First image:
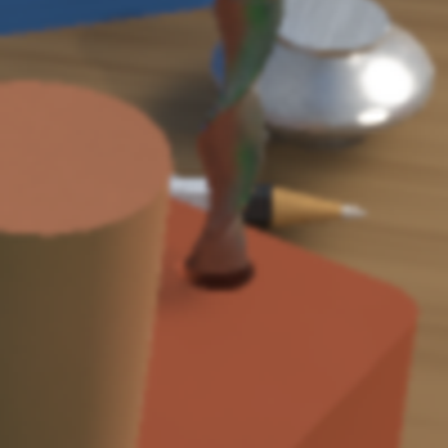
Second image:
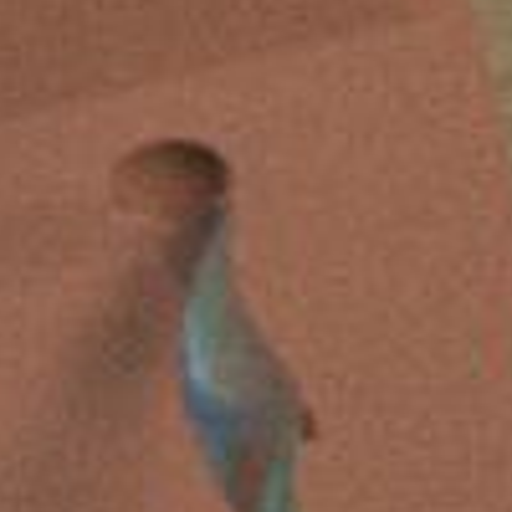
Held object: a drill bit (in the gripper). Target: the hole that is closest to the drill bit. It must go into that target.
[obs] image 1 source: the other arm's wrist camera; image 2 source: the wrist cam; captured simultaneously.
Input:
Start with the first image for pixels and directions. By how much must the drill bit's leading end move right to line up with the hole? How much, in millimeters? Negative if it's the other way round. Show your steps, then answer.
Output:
Leading end at (215, 263), hole at (216, 268)
Gap along the axis ≈ 3.3 mm
Pushed straight in, it lands at (213, 283)
Its miss has a component of 1.5 px left
Scale that way ≈ 7.77 px/mm
Offset = 1.5 / 7.77 = 0.2 mm
So: +0.2
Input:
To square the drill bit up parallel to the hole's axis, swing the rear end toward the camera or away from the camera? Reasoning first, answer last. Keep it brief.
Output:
If it were straight, the drill bit would be seen about 54° from end-on
It's seen about 48° from end-on
Its rear end leans 54 - 48 = 6° toward the camera, so its leading end points away from the camera
So: Away
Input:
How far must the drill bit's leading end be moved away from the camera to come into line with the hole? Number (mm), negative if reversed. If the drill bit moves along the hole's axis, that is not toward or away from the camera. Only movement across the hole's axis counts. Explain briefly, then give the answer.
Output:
The first image: leading end at (215, 263), hole at (216, 268)
The second image: leading end at (200, 236), hole at (169, 185)
Let g be the gap along the axis, d the offset away from the first image's camera, and s the offset to the right in the first image
s ≈ -0.2 mm
In the first image it looks 0.7 mm out along the axis: 0.81 g + 0.59 d = 0.7
In the second image it looks 4.3 mm out along the axis: 0.71 g - 0.56 d - 0.43 s = 4.3
Solving: g = 3.3 mm, d = -3.3 mm
So: +3.3
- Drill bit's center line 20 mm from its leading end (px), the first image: (231, 143)
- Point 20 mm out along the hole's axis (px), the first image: (227, 140)
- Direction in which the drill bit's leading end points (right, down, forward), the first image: [-0.01, 0.76, 0.65]
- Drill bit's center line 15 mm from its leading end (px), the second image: (240, 392)
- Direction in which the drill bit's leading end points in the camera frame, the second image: [-0.12, -0.68, 0.72]
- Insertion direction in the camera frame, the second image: [-0.03, -0.65, 0.76]
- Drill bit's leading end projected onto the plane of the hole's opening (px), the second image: (196, 206)
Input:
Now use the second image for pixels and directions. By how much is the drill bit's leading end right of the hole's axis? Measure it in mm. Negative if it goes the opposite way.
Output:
+1.9
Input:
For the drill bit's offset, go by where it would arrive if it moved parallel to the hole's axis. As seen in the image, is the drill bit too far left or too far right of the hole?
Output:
Too far right
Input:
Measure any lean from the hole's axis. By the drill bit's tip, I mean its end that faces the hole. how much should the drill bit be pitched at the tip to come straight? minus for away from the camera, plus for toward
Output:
-3°
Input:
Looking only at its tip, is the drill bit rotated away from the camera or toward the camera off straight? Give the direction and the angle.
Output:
Toward the camera, 3°
